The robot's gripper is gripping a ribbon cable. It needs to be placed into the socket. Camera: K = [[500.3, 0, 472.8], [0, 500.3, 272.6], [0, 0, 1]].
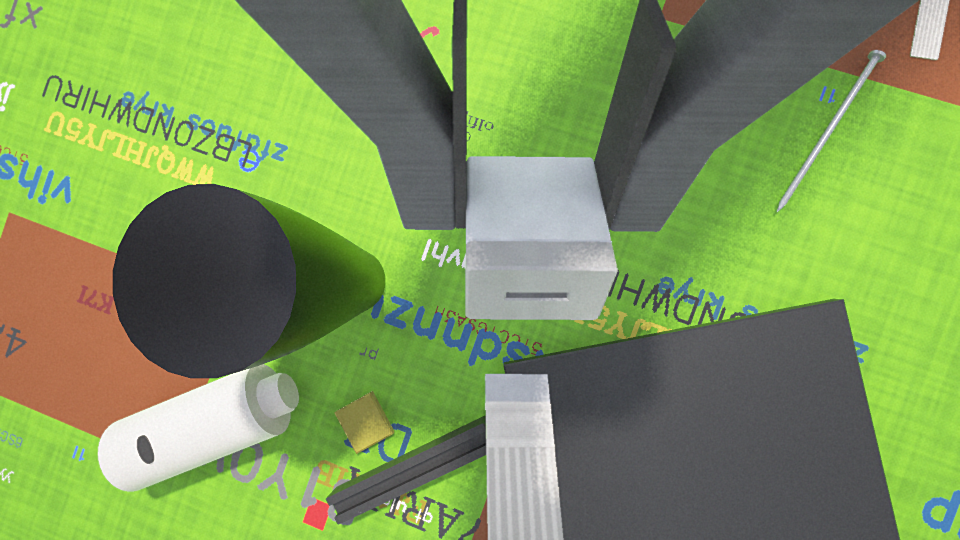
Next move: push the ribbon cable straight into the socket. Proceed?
Not yet. Move the ribbon cable 3.9 mm right and 1.9 mm toward the camera. Then guide it straight in.
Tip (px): (516, 375)
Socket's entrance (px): (537, 296)
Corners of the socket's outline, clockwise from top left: (506, 293), (569, 293), (567, 299), (505, 299)
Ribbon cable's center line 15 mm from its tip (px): (522, 489)
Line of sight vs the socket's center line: 56°
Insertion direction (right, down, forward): [0.00, -0.80, 0.60]
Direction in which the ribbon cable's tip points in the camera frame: [0.00, -0.80, 0.61]
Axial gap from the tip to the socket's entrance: 11.7 mm
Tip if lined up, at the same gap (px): (543, 368)
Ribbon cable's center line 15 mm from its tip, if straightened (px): (522, 489)
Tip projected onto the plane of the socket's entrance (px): (512, 305)
